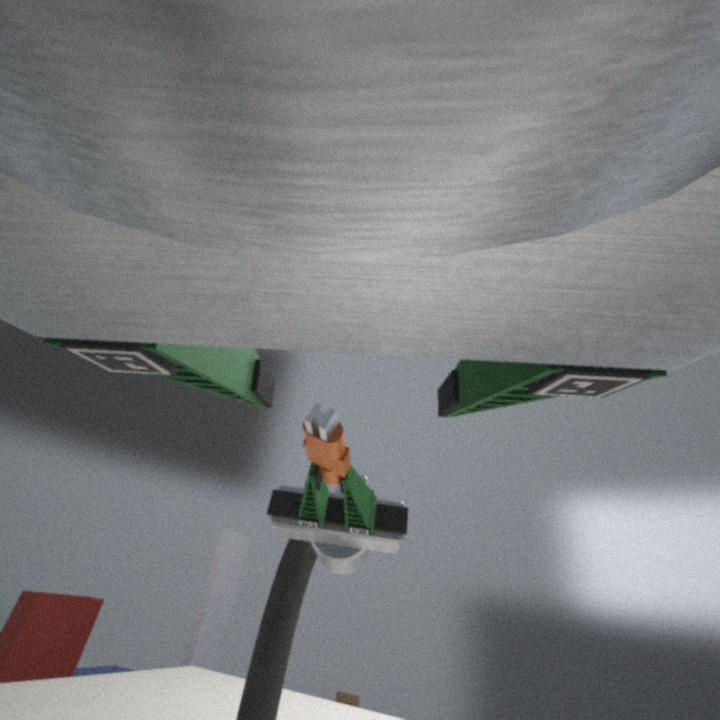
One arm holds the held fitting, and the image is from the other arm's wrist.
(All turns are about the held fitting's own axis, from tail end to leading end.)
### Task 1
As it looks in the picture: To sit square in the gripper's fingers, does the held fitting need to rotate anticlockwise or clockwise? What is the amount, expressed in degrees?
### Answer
anticlockwise, 19 degrees
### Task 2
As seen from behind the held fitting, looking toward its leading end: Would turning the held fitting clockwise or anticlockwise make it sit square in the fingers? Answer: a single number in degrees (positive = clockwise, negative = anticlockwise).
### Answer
19
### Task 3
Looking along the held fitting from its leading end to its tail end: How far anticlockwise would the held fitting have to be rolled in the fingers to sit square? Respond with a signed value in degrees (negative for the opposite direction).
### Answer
19
